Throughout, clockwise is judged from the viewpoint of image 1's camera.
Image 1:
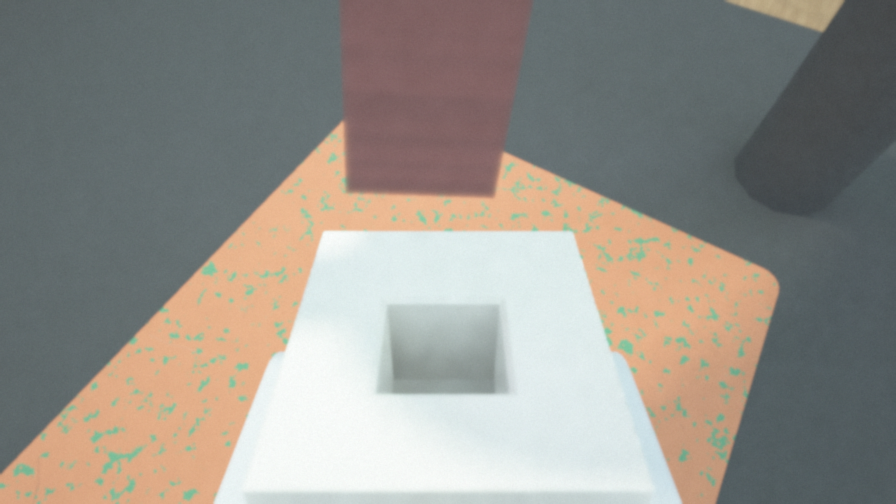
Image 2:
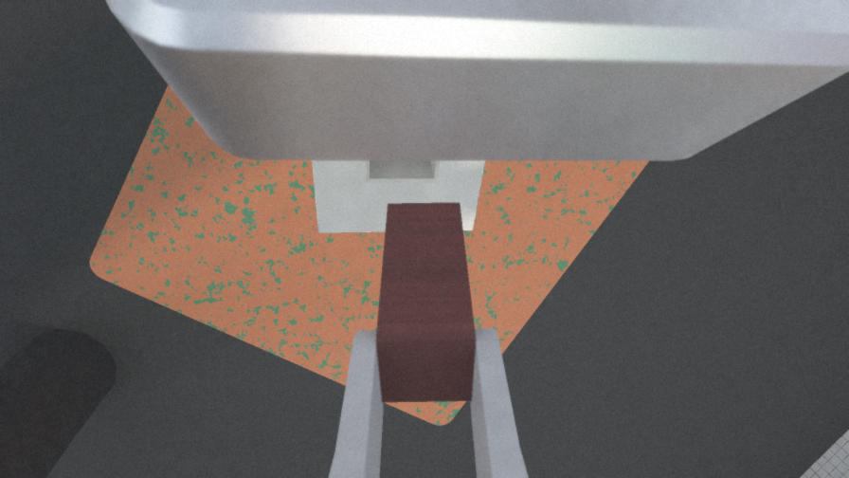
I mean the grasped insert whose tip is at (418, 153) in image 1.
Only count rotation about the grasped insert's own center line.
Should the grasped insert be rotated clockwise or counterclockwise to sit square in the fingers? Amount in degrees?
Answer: 0.0°
